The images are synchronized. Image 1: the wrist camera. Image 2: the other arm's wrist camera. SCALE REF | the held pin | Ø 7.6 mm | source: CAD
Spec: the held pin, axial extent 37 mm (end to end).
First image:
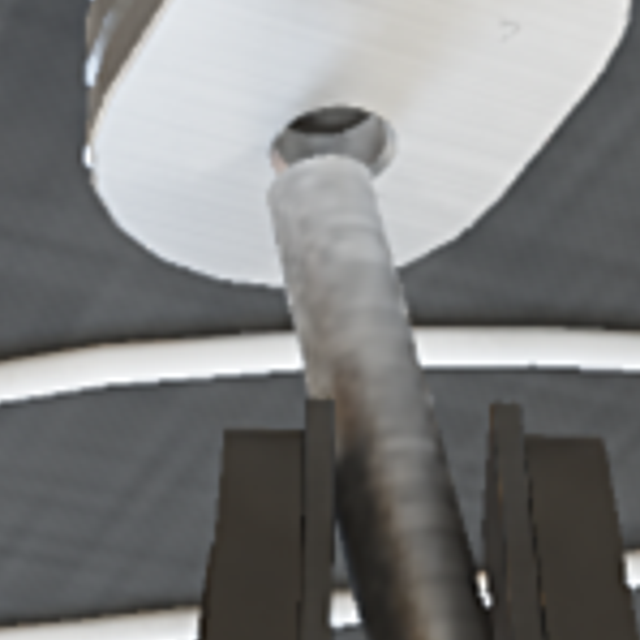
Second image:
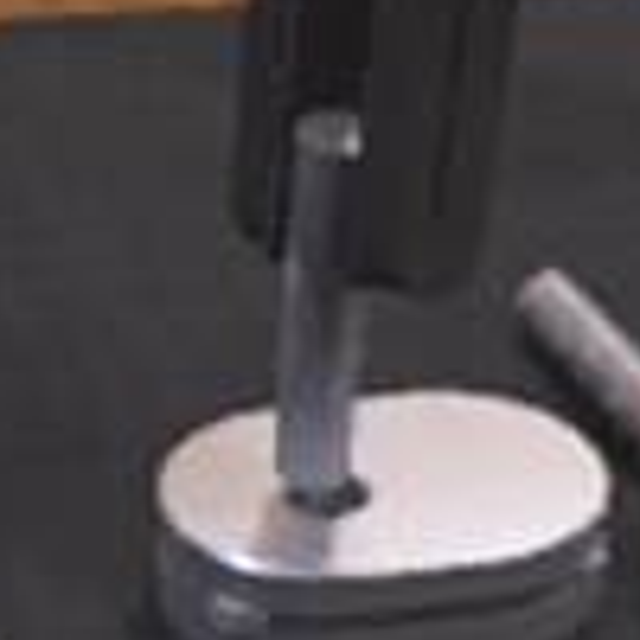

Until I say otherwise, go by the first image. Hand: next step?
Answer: Swing the held pin's back end 4.9° left and 2.6° closer to the camera, pivoting on its tip. Move the held pin 1 mm right and 1 mm closer to the camera. Then push it straight in.
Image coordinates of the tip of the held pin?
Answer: (319, 190)
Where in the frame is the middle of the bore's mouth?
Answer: (333, 150)
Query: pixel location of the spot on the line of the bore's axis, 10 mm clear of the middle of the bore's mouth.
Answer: (350, 264)
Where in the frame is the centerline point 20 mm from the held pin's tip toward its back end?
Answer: (380, 443)
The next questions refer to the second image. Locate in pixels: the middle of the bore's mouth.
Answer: (327, 492)
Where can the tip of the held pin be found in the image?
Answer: (311, 466)
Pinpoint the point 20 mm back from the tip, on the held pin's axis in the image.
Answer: (325, 293)
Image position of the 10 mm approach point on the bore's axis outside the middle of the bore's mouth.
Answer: (331, 403)
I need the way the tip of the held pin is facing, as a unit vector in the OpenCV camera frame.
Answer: [-0.06, 0.80, 0.59]
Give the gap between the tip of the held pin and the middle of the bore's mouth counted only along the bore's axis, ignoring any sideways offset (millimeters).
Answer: 3
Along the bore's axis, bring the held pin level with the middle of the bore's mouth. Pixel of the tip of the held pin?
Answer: (311, 490)
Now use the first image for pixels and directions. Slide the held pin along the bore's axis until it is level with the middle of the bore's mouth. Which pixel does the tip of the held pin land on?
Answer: (315, 161)
